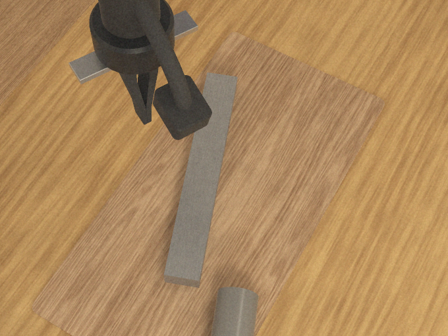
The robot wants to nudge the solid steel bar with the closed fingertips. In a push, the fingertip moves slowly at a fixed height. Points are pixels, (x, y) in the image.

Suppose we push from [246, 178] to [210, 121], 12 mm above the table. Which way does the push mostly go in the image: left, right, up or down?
up

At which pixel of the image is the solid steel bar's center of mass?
[203, 172]

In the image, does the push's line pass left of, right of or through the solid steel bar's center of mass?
Right of it

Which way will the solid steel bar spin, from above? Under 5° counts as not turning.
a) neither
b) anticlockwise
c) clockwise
b
